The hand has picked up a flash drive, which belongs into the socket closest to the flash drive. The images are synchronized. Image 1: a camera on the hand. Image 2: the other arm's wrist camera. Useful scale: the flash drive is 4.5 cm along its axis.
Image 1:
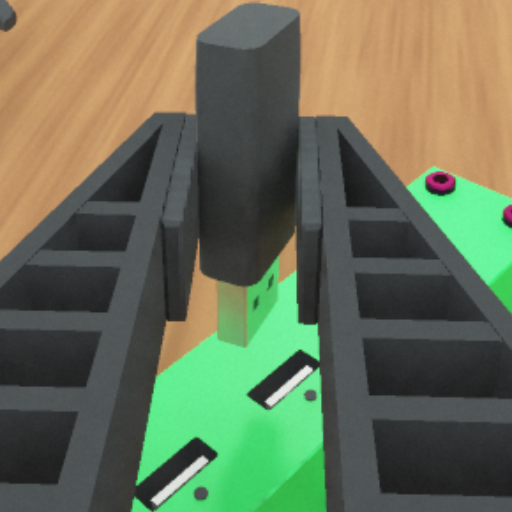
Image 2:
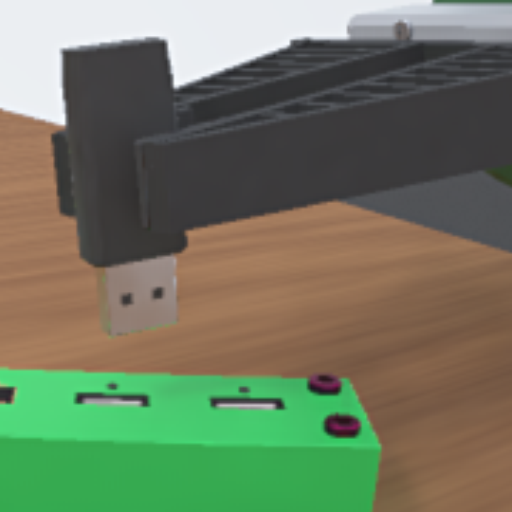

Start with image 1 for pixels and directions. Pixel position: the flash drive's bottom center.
x=248, y=320
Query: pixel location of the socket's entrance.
x=284, y=378
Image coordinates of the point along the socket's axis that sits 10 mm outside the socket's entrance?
x=281, y=332
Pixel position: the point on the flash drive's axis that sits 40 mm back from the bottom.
x=249, y=64
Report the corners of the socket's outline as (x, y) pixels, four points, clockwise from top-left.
x=244, y=394, x=299, y=348, x=323, y=363, x=268, y=411
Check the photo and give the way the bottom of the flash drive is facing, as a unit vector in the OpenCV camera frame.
[-0.01, 0.88, 0.48]
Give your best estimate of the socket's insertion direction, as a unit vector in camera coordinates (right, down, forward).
[0.07, 0.83, 0.55]
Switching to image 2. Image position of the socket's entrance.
x=112, y=399
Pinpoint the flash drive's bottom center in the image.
x=139, y=326
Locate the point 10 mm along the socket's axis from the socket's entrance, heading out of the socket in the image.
x=114, y=342
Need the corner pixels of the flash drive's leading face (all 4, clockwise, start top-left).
x=100, y=329, x=168, y=315, x=179, y=323, x=109, y=337
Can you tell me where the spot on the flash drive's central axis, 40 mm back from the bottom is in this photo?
x=117, y=78
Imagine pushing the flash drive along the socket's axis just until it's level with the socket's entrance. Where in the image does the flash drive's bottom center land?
x=135, y=405
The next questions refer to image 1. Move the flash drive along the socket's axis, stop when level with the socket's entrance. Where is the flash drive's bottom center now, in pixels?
x=255, y=385
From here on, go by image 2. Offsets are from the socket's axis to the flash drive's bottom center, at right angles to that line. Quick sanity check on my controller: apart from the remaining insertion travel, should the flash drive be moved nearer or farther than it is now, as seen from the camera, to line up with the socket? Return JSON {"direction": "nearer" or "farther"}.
{"direction": "farther"}
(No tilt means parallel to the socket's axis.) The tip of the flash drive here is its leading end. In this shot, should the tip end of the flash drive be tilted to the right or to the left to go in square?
It should be tilted to the left.
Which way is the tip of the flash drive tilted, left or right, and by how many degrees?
Right, 7 degrees
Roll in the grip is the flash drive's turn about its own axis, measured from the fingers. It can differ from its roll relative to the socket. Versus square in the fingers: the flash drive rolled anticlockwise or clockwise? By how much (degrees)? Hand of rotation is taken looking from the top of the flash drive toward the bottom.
Clockwise, 22 deg
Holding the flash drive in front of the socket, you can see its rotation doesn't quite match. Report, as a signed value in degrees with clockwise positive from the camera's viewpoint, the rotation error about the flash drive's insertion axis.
-21 degrees
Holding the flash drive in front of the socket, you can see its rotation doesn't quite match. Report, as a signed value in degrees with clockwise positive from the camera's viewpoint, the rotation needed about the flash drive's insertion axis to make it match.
+21 degrees
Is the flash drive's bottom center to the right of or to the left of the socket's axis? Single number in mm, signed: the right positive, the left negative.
4.0
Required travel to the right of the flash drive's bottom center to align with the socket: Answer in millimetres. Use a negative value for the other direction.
-4.0
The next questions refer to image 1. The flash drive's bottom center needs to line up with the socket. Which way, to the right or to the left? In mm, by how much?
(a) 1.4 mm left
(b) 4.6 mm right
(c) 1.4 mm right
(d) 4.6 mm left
b
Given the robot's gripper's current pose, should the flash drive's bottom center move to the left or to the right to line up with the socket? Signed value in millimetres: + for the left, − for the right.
-4.6
